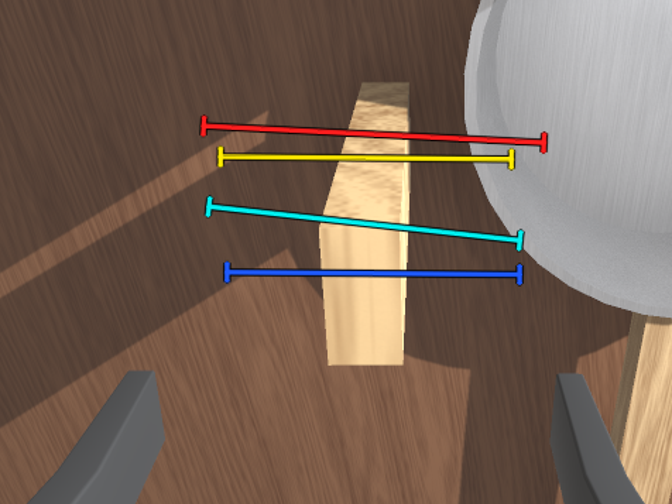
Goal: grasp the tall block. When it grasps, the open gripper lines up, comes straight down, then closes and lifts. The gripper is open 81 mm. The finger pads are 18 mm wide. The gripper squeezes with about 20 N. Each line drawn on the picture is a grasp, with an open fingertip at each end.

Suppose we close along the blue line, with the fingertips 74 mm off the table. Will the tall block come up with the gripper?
Yes.
